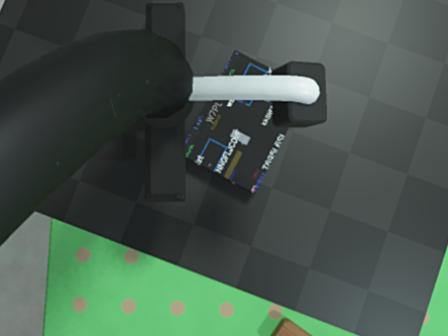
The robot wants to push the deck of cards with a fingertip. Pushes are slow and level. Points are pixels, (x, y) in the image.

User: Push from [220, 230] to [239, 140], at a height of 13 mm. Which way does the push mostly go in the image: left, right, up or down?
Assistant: up

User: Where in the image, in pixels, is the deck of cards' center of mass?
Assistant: [244, 122]

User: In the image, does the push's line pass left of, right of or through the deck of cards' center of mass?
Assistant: Through it

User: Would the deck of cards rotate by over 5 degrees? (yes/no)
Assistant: no
